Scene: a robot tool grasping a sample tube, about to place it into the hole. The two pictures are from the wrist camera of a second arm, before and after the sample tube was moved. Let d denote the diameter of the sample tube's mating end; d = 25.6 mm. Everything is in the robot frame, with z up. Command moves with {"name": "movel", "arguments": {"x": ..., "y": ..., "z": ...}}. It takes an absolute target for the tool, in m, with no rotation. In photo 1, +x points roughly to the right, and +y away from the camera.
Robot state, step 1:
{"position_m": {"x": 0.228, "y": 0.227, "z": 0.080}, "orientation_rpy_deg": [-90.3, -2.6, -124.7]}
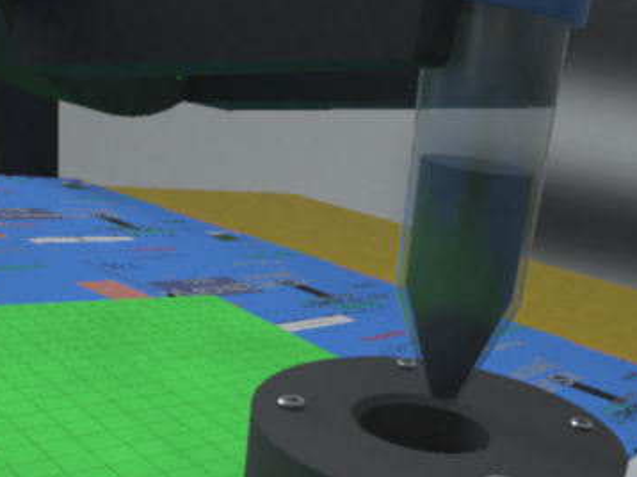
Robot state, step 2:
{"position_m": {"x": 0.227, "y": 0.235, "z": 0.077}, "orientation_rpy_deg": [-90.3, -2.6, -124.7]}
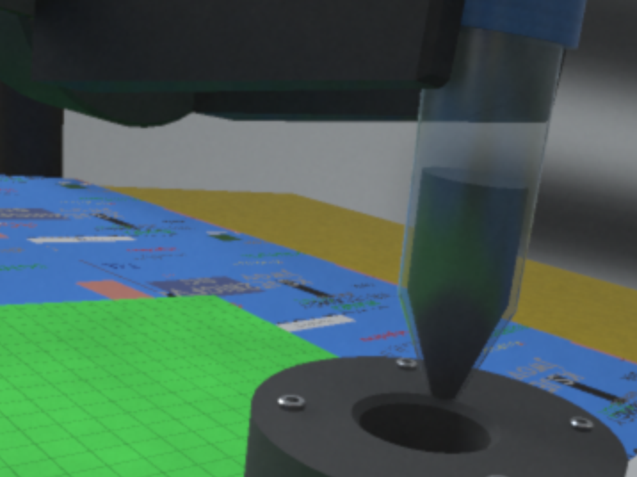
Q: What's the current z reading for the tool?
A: 0.077
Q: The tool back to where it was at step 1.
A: {"name": "movel", "arguments": {"x": 0.228, "y": 0.227, "z": 0.080}}
